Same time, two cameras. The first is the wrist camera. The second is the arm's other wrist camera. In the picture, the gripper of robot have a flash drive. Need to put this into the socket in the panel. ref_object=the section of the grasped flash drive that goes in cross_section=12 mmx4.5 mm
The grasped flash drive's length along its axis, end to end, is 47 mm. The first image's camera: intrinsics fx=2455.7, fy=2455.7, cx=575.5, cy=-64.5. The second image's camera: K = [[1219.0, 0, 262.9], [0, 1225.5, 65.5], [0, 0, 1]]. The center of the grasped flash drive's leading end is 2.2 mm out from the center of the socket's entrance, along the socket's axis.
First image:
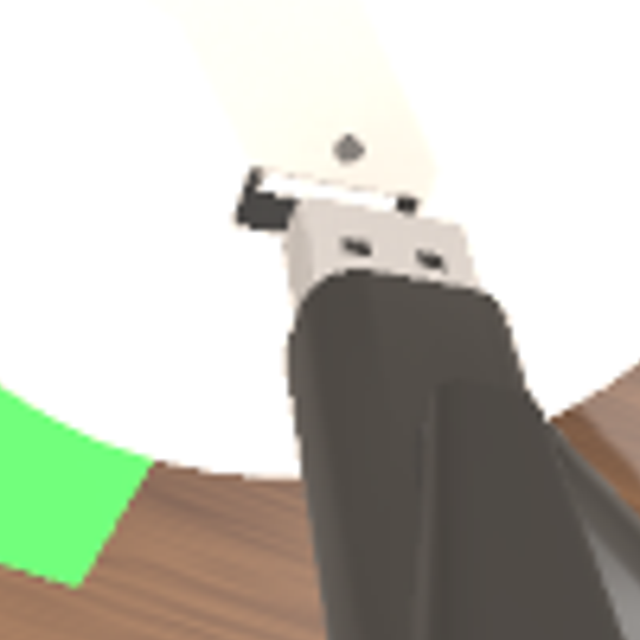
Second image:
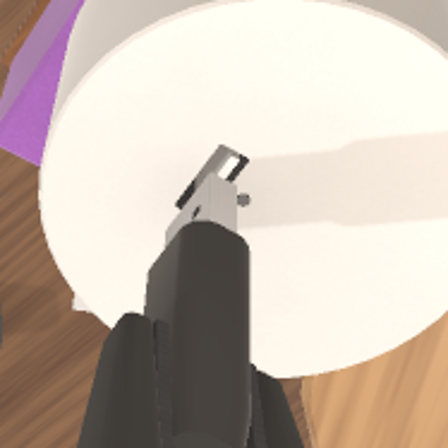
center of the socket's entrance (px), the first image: [326, 211]
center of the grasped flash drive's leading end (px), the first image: [373, 233]
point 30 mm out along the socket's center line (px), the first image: [382, 485]
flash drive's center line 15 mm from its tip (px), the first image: [402, 365]
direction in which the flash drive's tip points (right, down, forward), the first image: [-0.20, -0.45, 0.87]
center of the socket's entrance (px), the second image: [211, 182]
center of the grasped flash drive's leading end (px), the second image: [201, 207]
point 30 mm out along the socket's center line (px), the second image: [210, 330]
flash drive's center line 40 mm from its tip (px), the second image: [190, 422]
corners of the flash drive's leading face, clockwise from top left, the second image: [210, 170], [238, 185], [192, 244], [165, 230]
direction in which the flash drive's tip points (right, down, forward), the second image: [-0.01, -0.49, 0.87]
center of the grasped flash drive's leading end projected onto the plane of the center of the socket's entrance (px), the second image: [201, 198]
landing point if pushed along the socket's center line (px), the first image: [369, 216]
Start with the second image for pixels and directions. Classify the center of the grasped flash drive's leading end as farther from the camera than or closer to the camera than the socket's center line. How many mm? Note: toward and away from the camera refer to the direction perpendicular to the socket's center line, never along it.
farther, 2.7 mm
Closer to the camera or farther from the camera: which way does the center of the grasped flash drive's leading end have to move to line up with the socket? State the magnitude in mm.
closer, 2.7 mm
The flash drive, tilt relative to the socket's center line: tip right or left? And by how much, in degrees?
right, 1°
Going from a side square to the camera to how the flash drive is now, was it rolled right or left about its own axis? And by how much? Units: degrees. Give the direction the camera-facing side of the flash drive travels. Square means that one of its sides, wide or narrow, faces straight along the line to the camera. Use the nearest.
right, 30°
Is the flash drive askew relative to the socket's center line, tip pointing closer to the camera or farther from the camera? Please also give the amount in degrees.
0°
